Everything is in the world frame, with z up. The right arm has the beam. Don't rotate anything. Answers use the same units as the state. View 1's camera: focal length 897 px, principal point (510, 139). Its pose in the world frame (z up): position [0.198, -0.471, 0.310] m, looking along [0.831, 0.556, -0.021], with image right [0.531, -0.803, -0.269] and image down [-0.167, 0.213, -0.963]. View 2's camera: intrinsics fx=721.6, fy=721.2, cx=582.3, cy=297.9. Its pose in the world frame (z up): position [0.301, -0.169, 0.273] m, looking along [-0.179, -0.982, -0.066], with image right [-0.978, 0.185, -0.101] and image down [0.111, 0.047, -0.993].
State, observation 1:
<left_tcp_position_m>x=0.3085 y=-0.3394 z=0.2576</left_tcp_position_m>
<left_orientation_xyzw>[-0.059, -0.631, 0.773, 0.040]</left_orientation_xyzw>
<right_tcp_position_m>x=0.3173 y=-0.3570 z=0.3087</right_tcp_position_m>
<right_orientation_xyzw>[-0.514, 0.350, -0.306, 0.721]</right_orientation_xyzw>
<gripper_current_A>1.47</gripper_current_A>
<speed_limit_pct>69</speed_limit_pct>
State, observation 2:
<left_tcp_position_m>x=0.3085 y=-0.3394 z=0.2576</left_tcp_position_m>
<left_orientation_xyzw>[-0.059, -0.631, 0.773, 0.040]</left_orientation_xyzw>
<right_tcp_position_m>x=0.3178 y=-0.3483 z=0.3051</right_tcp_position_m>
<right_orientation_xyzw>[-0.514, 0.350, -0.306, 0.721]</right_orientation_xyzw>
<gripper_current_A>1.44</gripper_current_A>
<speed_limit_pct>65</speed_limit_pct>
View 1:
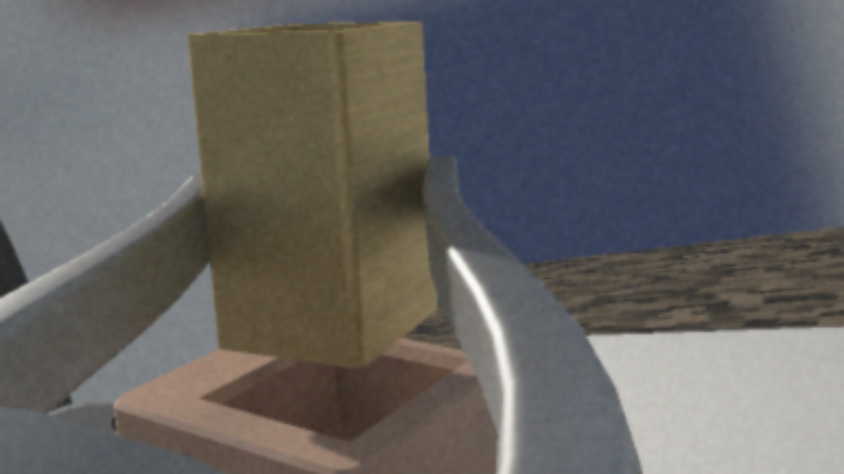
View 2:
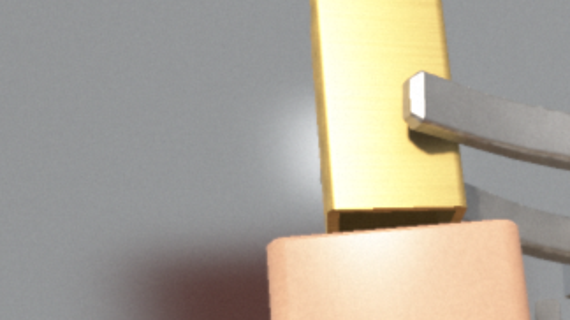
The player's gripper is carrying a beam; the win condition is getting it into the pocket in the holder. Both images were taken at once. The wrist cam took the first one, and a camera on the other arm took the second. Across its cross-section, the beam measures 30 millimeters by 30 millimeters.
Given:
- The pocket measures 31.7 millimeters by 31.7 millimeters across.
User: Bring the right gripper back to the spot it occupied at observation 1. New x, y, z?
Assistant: x=0.3173 y=-0.3570 z=0.3087
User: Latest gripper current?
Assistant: 1.44 A
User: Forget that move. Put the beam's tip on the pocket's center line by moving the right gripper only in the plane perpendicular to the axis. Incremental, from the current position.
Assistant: x=0.0008 y=0.0001 z=0.0000
